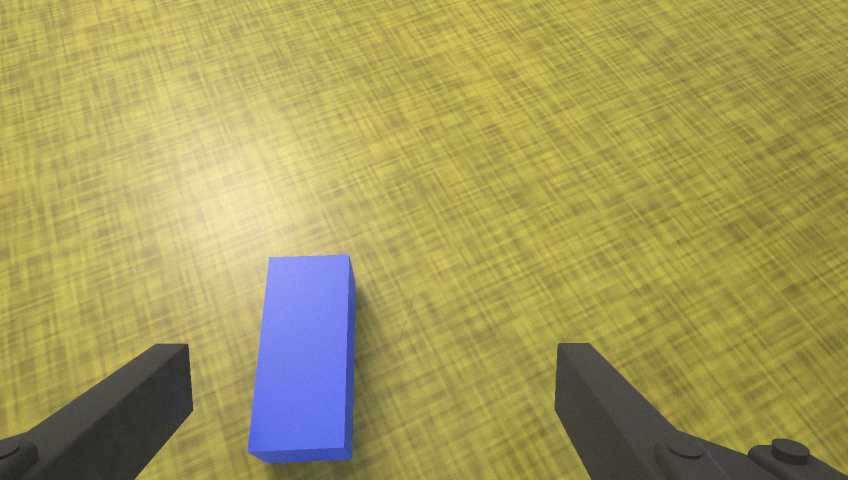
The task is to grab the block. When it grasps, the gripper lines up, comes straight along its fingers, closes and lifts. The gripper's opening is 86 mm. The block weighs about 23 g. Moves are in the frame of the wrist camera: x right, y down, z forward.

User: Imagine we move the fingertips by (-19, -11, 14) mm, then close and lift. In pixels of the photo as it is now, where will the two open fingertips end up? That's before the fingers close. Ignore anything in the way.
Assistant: (139, 322) and (469, 322)

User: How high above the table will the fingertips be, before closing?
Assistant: 29 mm

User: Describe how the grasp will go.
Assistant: The fingers miss it, and close on air.

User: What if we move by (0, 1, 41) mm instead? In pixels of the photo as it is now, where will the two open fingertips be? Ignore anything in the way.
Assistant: (247, 347) and (523, 347)

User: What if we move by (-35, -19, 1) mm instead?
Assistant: (47, 295) and (409, 295)
